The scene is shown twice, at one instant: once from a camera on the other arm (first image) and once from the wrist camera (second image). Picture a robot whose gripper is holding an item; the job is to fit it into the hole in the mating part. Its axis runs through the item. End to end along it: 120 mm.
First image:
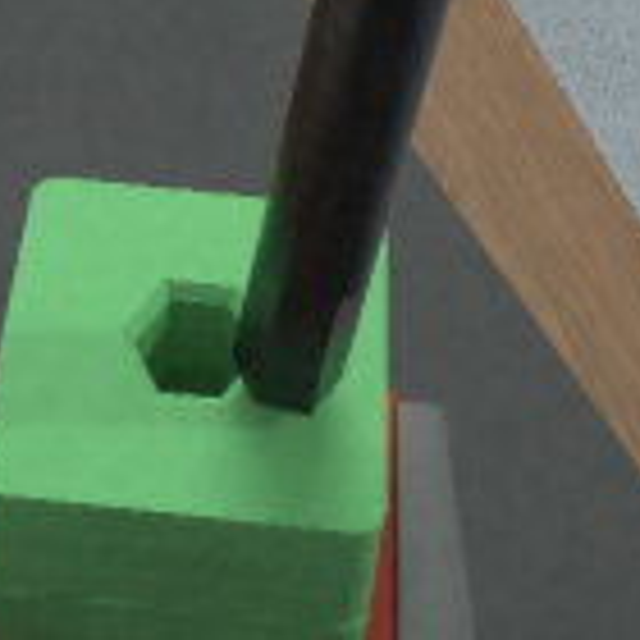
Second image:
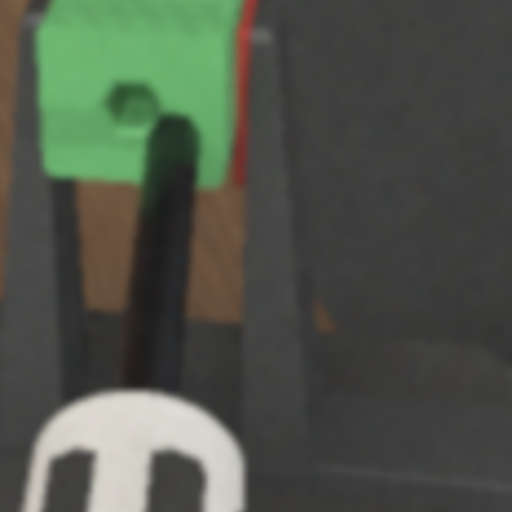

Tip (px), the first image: (285, 370)
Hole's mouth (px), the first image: (195, 339)
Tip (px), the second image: (174, 131)
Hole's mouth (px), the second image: (131, 109)
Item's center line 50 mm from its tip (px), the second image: (142, 432)
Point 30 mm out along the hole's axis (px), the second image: (81, 267)
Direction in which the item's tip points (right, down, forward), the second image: [0.10, -0.57, 0.81]
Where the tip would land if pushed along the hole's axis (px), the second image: (175, 127)
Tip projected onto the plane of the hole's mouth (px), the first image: (284, 380)

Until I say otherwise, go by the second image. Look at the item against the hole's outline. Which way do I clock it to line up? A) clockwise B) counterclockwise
B

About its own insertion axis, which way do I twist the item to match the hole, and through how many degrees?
Counterclockwise, through 4.1 degrees.

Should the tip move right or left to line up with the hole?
Left

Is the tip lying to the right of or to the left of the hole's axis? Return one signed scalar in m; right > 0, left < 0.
0.0054

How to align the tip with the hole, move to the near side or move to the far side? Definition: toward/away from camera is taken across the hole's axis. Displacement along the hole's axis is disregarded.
Near side

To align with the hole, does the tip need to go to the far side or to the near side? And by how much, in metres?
Near side, 0.0006 m

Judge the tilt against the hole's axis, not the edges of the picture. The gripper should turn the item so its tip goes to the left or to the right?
So the tip goes to the right.

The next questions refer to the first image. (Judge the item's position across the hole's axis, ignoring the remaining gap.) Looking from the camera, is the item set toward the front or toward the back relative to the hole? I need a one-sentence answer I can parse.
It is set toward the front.

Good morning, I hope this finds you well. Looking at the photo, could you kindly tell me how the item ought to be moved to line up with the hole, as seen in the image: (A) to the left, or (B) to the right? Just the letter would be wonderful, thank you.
A
